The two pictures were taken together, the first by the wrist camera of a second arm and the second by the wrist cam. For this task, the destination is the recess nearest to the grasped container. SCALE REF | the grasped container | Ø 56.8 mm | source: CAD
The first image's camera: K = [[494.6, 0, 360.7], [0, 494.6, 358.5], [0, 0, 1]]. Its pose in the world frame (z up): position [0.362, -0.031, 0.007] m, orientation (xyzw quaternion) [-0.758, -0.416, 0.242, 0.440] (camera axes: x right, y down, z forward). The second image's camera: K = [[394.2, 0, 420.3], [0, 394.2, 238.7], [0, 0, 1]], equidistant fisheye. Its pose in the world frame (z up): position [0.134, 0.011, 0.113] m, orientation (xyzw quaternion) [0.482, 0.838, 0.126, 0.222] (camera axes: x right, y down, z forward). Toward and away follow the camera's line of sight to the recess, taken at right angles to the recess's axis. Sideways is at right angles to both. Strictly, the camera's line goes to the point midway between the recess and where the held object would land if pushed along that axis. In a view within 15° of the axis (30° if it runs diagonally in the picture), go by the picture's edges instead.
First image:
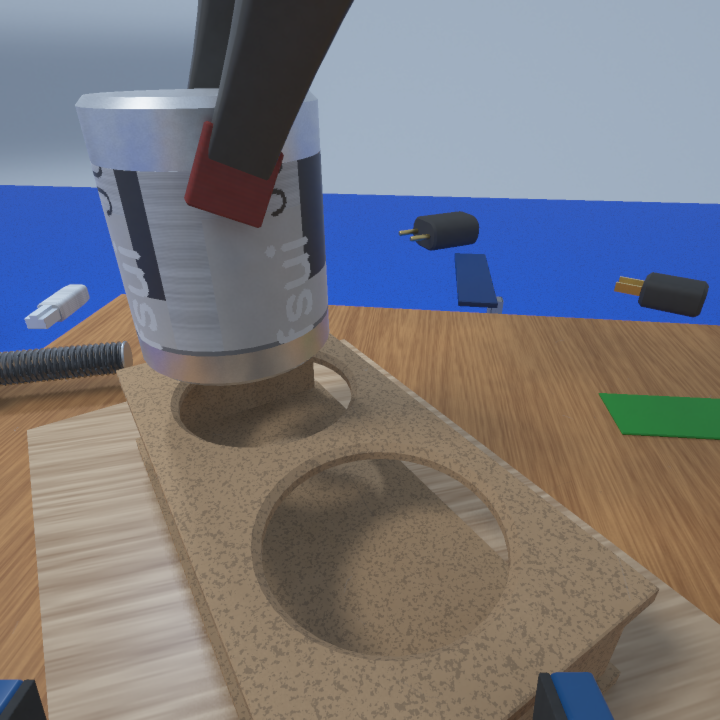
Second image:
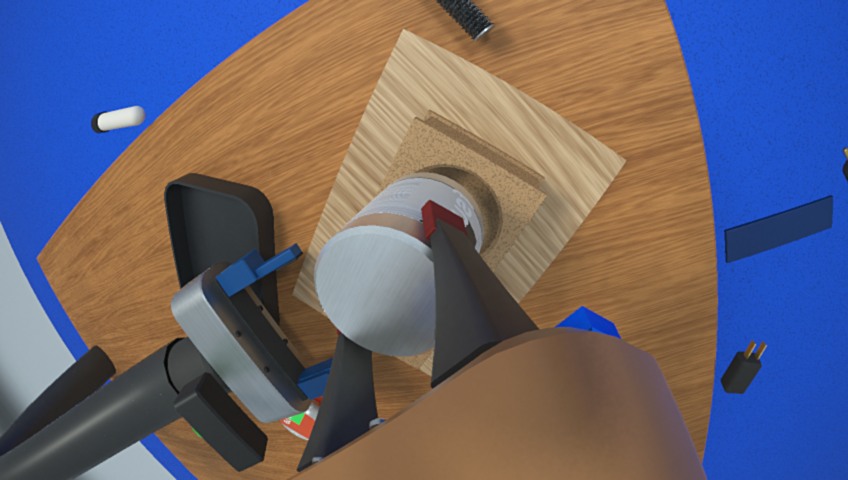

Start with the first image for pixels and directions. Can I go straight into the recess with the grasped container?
Not yet. Move the grasped container 7 mm right and 1 mm farther from the camera. Then push it straight in.
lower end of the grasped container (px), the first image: [239, 339]
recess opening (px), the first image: [266, 388]
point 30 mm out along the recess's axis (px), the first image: [257, 307]
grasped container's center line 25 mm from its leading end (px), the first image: [227, 263]
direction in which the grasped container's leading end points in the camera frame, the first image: [0.01, 0.86, 0.51]
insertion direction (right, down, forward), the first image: [0.00, 0.87, 0.50]
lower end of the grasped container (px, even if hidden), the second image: [428, 225]
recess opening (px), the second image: [446, 218]
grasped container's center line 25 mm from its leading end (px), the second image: [415, 247]
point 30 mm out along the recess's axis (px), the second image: [434, 241]
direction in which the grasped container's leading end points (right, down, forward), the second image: [0.27, -0.42, 0.87]
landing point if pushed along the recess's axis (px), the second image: [437, 211]
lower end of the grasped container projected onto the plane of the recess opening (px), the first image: [246, 392]
